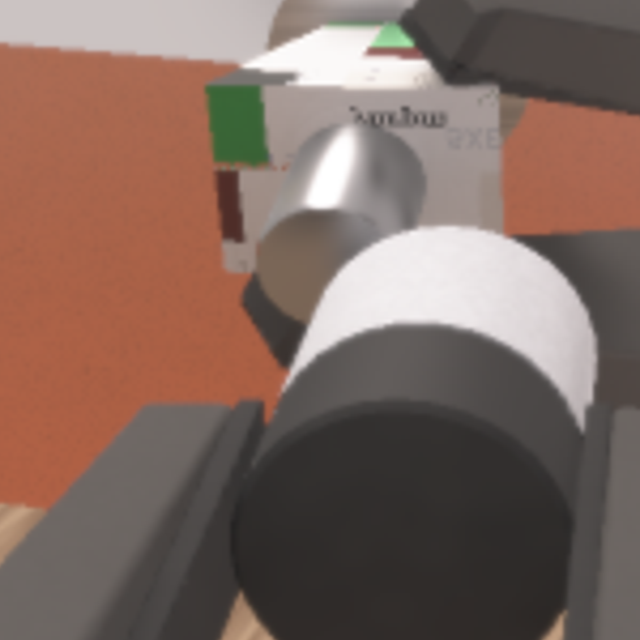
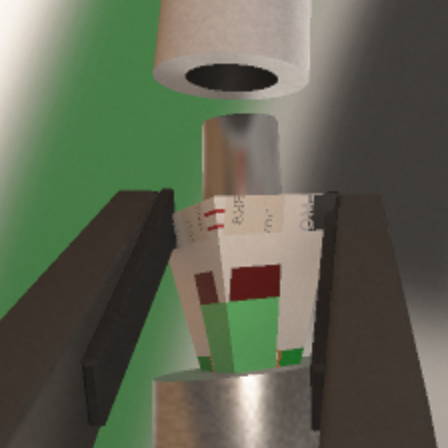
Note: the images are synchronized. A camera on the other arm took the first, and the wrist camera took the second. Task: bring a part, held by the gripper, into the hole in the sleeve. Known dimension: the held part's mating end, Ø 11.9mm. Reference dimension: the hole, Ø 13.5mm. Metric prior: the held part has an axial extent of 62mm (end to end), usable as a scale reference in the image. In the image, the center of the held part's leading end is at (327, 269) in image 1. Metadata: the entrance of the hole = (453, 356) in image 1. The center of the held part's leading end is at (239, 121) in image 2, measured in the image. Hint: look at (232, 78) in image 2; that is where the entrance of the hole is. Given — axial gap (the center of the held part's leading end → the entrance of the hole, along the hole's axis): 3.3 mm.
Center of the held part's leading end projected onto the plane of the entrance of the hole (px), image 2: (241, 100)
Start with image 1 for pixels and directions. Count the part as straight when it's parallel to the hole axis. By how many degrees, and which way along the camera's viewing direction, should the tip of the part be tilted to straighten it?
6° toward the camera
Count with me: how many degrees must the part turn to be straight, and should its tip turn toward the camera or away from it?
6 degrees, toward the camera.
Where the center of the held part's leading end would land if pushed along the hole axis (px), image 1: (318, 290)
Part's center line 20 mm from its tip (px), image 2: (245, 255)
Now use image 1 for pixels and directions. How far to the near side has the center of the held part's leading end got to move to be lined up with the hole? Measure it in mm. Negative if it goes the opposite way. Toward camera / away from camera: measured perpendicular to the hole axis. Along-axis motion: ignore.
-2.1
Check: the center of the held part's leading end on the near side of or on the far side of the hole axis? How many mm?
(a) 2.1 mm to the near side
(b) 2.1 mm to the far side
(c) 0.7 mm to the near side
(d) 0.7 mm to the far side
a
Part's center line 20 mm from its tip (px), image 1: (373, 141)
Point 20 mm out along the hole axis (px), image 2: (222, 221)
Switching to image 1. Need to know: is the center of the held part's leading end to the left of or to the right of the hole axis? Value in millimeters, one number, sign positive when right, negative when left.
-11.5
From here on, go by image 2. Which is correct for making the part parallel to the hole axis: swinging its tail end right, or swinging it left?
Left
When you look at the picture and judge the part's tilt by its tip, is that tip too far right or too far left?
The tip is too far left.
